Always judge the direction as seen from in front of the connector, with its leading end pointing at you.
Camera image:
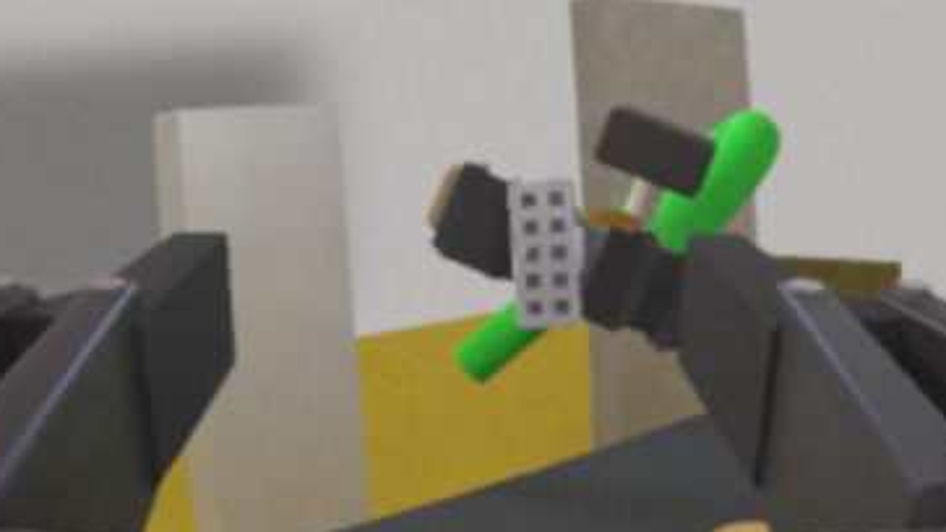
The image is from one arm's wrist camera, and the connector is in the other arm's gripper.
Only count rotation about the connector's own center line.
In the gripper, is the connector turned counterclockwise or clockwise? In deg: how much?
26 degrees counterclockwise
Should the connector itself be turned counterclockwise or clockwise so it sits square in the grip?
Clockwise
